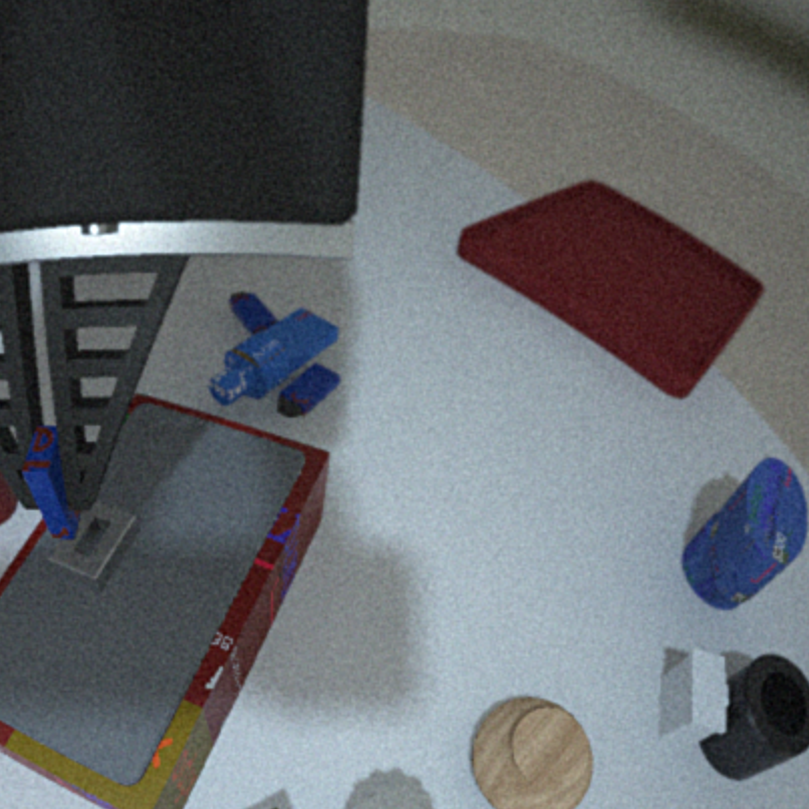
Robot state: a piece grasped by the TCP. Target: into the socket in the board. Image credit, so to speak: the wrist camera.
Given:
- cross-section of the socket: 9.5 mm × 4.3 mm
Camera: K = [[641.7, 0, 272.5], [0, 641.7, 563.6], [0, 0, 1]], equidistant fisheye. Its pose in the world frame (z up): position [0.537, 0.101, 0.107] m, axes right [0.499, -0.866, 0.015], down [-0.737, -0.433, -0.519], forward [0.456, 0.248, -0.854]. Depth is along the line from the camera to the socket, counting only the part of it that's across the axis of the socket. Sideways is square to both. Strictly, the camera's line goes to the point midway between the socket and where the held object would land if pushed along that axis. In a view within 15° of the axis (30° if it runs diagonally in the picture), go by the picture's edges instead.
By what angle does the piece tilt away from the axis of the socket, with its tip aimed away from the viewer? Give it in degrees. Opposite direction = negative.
0.3

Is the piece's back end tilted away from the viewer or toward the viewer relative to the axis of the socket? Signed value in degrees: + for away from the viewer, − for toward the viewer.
-0.3

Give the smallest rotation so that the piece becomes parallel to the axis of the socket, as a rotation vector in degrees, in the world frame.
[0, 0, 0]

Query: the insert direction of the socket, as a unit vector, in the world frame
[0.00, 0.00, -1.00]

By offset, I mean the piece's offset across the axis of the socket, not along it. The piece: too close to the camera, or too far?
Too close

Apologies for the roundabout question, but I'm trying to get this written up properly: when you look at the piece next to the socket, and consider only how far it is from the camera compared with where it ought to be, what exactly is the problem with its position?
It's too close to the camera

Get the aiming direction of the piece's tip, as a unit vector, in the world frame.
[0.00, 0.01, -1.00]

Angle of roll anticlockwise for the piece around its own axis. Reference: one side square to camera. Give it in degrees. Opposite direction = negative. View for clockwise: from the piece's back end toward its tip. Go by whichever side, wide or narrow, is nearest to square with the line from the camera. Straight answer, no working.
-30.2

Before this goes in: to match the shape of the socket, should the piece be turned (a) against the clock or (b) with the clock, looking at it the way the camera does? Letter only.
b

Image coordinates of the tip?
[74, 530]

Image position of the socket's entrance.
[92, 536]

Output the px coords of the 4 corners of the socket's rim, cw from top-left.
[95, 516], [111, 522], [89, 556], [72, 550]

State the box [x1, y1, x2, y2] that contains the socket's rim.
[72, 516, 111, 556]

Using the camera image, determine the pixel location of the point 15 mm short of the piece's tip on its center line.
[56, 484]

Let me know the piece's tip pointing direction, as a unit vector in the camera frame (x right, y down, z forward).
[-0.02, 0.52, 0.86]

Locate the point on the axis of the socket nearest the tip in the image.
[84, 516]

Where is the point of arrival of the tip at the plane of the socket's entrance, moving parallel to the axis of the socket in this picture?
[82, 549]
